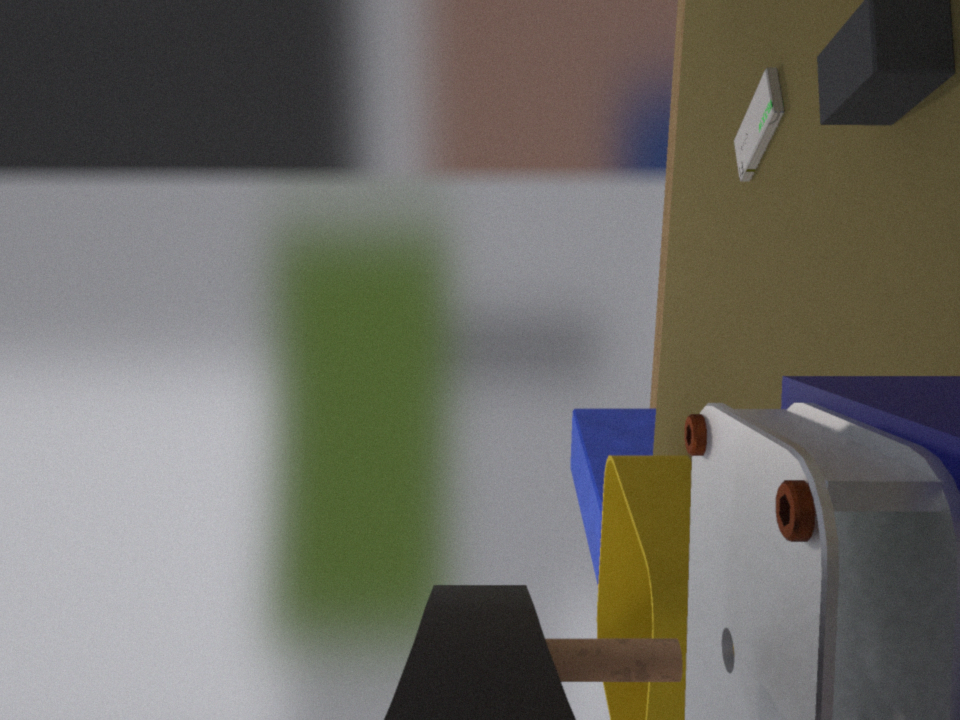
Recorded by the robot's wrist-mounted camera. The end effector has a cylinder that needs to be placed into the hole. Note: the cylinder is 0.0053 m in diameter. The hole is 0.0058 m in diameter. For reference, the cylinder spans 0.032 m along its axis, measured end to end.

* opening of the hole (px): (727, 650)
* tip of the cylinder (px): (677, 660)
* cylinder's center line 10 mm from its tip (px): (599, 660)
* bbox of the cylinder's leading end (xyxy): [672, 638, 682, 681]
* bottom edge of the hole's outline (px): (729, 673)
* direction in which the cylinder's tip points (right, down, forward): [1.00, 0.00, 0.00]
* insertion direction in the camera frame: [1.00, 0.00, 0.00]
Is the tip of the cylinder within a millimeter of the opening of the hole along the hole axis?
no
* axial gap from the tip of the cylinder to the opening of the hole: 0.7 cm
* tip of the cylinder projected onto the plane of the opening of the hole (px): (732, 660)
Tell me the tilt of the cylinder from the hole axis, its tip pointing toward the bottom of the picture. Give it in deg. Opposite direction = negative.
0
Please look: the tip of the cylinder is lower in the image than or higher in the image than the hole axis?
lower
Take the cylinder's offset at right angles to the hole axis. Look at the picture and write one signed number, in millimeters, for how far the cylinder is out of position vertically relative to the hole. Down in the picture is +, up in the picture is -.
+1 mm
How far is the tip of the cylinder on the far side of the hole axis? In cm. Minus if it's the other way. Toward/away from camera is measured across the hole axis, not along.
-0.2
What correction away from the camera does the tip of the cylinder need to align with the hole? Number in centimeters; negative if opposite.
0.2
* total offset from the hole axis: 0.2 cm
